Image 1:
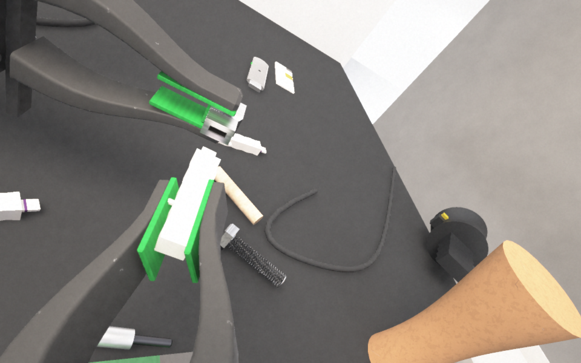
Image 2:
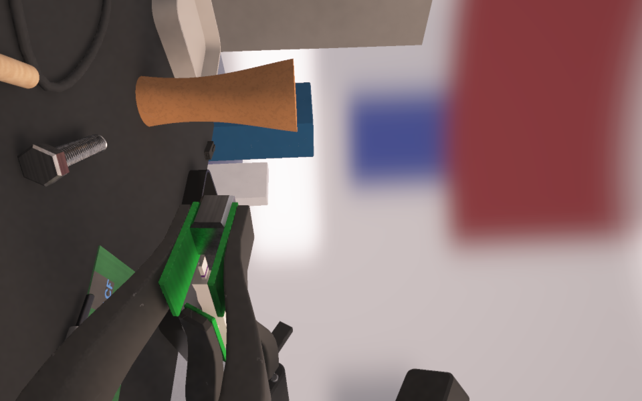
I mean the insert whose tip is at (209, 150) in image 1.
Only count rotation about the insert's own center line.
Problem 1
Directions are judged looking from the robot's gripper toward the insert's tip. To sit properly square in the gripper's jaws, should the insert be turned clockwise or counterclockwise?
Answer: Counterclockwise
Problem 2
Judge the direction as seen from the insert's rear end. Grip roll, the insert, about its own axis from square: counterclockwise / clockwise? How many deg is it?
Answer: Clockwise, 29 degrees
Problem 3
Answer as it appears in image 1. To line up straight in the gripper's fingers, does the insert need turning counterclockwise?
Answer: Yes
